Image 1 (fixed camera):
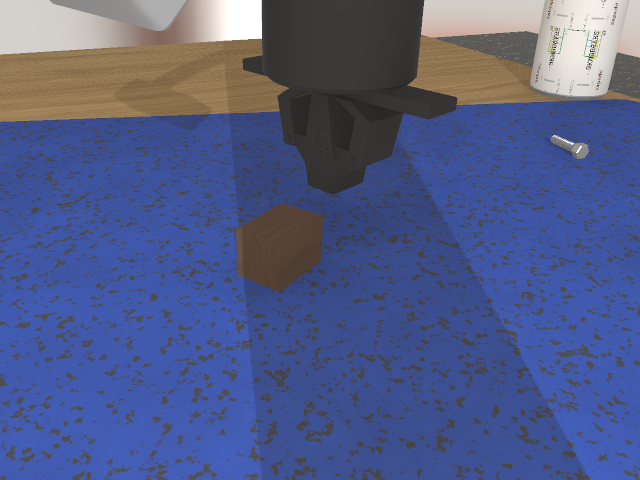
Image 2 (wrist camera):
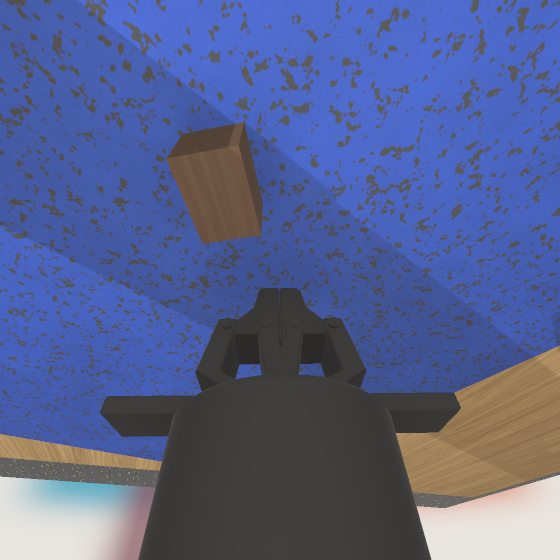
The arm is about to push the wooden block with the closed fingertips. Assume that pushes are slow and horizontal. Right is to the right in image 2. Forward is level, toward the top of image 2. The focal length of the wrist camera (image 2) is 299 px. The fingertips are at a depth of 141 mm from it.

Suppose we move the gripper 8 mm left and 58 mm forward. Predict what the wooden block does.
It slides, and turns counterclockwise by about 35° (seen from above).
